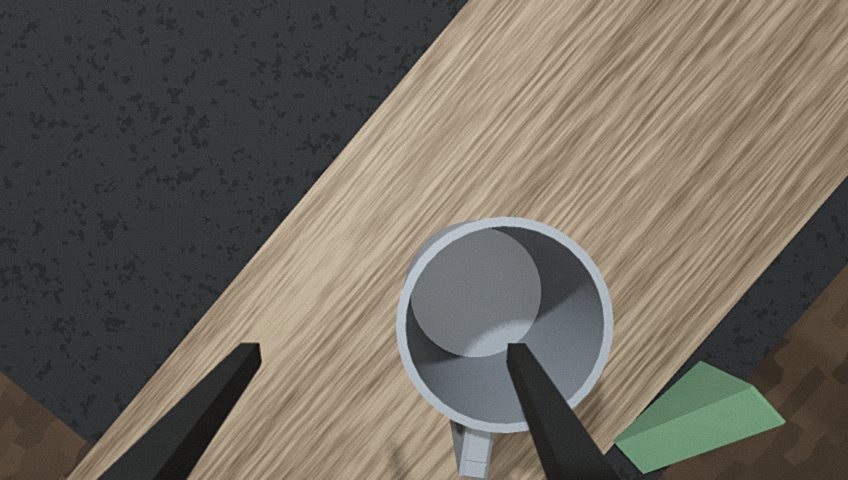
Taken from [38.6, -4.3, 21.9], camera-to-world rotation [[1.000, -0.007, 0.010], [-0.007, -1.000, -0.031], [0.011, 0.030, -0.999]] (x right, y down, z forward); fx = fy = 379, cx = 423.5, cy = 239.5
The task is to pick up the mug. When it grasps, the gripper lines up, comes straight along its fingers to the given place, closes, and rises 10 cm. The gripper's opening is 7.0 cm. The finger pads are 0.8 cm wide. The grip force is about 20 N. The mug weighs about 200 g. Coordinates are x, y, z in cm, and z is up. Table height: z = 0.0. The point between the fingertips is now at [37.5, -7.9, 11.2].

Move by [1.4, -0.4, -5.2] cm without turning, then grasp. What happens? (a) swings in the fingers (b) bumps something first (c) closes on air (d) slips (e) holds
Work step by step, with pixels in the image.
Open fingertips: [346, 320] and [512, 320]
Their height above the table: 6.0 cm
Way in: clear.
The fingers overlap it by 2.0 cm from their tips.
Width at the pads: 0.5 cm
Once gripped, the pads press on it about 10° from head-on.
Weight: about 200 g
Center of mass: [482, 313]
The pads can hold that.
Answer: e

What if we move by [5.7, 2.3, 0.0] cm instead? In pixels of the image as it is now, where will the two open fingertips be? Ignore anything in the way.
[460, 268] and [705, 269]

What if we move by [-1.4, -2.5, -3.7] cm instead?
[265, 384] and [448, 384]

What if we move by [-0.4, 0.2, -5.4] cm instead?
[304, 306] and [468, 306]

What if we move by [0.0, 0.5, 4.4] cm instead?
[149, 409] and [566, 409]

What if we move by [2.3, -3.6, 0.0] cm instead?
[342, 475] and [585, 474]

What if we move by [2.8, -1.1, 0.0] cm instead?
[361, 389] and [604, 389]

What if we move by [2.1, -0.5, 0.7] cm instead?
[328, 376] and [588, 376]
